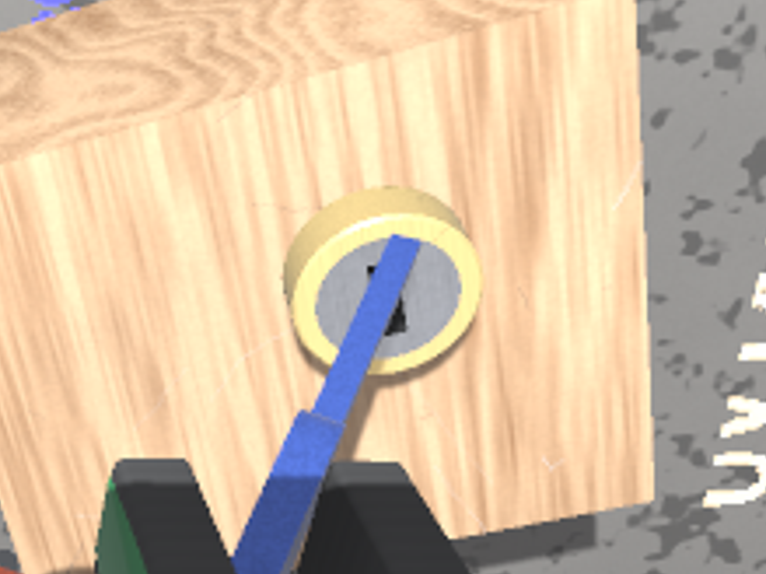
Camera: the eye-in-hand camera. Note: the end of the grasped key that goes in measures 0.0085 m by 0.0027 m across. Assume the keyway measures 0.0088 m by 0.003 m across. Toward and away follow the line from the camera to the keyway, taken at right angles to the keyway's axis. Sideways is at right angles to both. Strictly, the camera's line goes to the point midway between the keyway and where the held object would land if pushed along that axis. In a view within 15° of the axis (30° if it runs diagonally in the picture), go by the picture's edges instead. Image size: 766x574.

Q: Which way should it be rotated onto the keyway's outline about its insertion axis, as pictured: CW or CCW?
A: CCW
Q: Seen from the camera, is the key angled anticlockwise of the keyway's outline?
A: No
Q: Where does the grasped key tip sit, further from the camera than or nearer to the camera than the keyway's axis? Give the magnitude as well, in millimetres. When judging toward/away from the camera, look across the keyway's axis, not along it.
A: 10 mm nearer
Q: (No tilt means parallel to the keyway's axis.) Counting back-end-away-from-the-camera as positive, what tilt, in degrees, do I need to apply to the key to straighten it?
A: -4 degrees
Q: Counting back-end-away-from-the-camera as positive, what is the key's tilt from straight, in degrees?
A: 4 degrees
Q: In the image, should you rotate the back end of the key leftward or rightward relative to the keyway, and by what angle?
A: Rightward, 30°
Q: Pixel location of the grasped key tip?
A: (404, 248)
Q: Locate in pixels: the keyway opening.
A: (387, 299)
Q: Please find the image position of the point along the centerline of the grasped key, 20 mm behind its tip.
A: (340, 393)
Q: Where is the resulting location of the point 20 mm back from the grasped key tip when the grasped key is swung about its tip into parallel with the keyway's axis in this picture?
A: (453, 353)
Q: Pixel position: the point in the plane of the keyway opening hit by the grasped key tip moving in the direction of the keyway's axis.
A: (386, 210)
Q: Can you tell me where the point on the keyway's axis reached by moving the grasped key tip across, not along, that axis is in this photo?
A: (404, 340)
